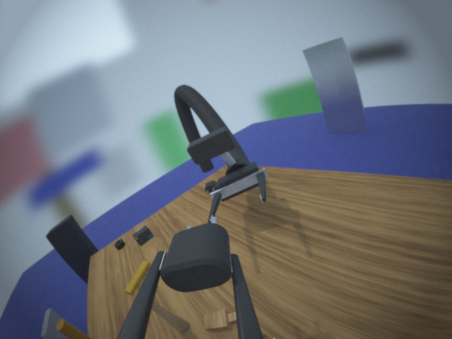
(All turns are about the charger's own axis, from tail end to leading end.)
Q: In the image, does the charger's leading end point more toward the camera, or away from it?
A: away

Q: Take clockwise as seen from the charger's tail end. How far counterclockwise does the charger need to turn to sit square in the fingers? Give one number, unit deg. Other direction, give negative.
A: -25

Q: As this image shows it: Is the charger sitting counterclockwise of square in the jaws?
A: yes

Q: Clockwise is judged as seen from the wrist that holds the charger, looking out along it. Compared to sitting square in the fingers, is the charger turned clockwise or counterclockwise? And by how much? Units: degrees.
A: counterclockwise, 25°

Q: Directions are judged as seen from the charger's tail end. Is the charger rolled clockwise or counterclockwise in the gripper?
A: counterclockwise
